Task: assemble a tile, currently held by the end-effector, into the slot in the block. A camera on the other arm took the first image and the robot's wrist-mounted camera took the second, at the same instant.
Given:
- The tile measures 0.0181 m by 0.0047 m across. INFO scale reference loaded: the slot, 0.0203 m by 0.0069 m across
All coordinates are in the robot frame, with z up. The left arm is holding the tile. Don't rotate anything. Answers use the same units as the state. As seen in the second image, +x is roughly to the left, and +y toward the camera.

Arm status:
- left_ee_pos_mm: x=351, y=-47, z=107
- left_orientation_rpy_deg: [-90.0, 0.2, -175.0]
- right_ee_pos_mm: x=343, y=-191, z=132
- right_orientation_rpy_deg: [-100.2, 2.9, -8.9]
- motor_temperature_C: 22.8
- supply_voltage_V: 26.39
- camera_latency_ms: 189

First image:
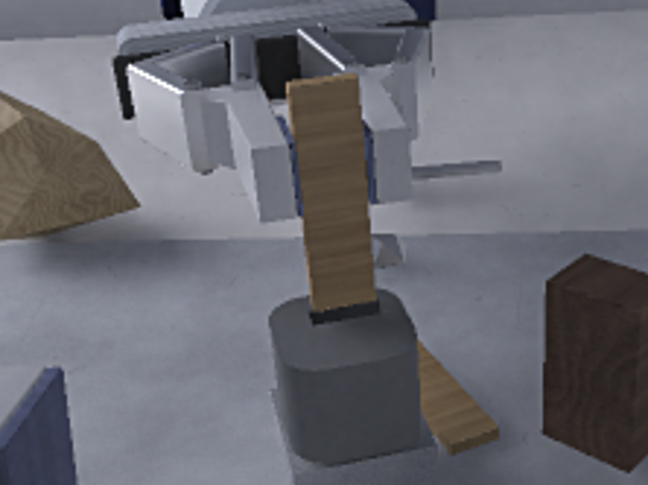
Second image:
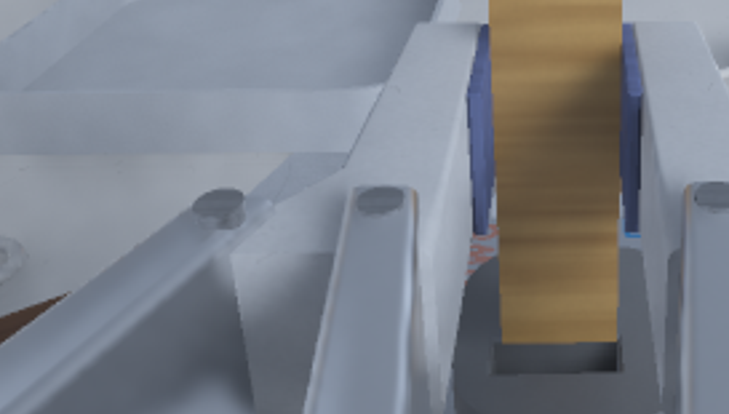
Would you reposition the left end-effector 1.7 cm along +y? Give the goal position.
x=351, y=-30, z=107
